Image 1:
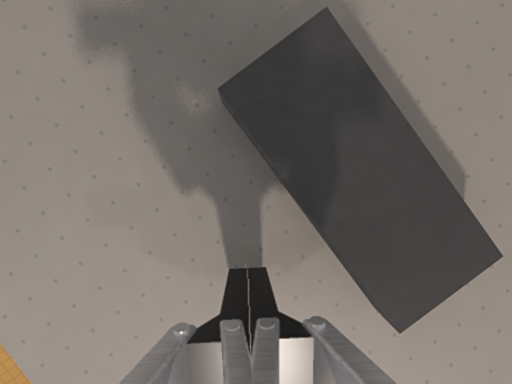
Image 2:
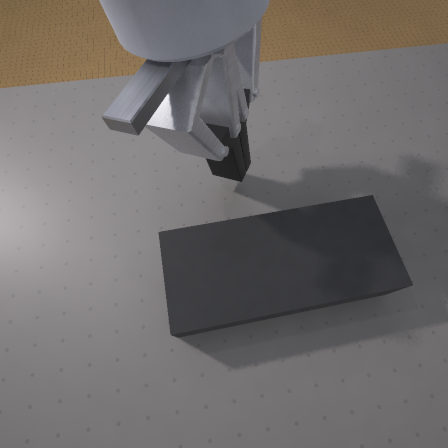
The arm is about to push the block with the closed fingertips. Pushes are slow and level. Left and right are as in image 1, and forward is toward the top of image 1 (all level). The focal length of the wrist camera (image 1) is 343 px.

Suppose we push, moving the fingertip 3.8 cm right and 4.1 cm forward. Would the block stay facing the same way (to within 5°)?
Yes

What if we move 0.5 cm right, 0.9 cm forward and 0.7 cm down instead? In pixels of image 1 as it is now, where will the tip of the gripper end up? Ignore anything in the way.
(260, 263)
